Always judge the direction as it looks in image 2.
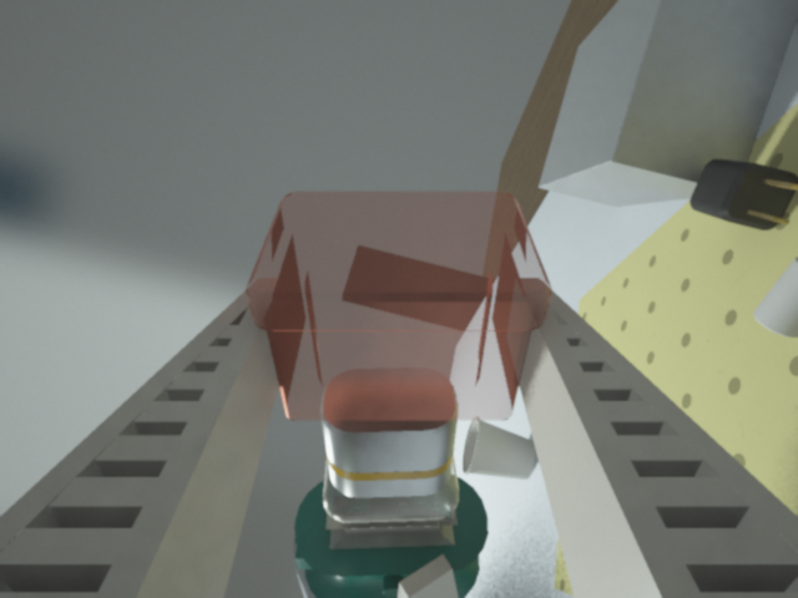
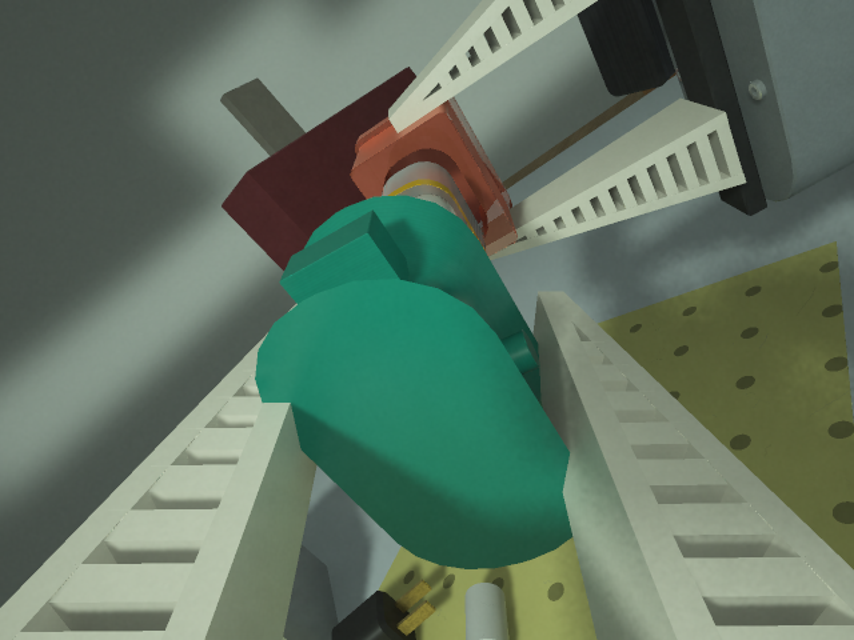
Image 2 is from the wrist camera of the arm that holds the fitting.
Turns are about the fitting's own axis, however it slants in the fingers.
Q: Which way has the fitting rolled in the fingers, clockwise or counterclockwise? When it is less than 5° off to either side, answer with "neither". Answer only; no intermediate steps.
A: counterclockwise
